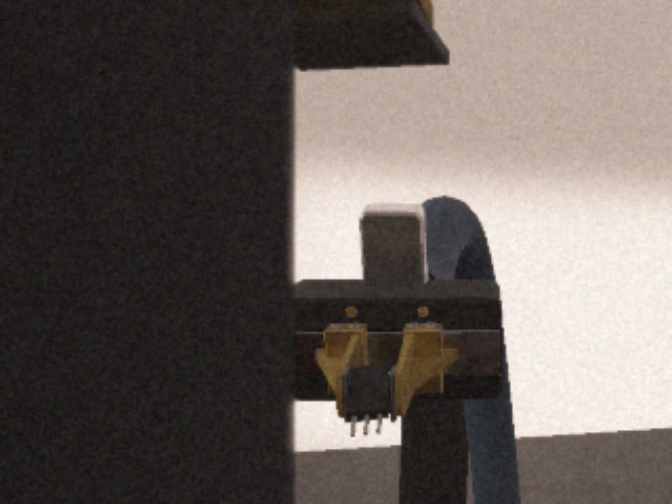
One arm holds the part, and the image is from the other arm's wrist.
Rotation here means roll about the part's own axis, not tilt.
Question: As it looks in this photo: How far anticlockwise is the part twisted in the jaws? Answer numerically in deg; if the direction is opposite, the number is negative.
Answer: 8
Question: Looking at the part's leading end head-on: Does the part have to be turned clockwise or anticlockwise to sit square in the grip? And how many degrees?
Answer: clockwise, 8°
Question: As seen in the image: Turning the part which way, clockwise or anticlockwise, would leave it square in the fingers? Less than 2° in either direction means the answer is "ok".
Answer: clockwise
